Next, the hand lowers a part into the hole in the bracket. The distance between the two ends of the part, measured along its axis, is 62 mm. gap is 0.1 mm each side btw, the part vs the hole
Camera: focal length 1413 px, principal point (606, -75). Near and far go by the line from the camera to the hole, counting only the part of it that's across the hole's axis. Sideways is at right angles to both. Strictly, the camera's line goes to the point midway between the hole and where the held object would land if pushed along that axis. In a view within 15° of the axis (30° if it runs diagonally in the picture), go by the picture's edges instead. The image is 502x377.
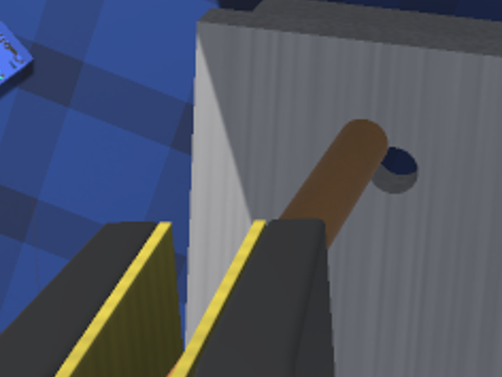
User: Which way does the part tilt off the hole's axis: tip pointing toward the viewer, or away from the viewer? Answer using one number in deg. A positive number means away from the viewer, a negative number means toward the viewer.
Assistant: -3
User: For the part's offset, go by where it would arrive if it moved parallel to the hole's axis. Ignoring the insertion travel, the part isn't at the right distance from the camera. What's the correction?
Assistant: Move it farther from the camera.
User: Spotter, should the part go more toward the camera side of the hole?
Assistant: No
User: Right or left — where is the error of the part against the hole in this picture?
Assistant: Left
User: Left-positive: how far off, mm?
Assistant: 4.7 mm
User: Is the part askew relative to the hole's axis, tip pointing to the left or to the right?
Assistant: right
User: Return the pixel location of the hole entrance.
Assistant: (393, 170)
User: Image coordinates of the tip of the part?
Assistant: (364, 140)
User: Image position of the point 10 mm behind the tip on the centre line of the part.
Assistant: (340, 177)
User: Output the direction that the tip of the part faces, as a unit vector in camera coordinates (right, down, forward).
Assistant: [0.11, -0.27, 0.96]
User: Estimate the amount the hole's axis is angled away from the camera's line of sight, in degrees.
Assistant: 26
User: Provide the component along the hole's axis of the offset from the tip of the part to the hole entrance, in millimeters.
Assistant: 6.5
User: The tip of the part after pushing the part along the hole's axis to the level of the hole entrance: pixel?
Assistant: (375, 119)
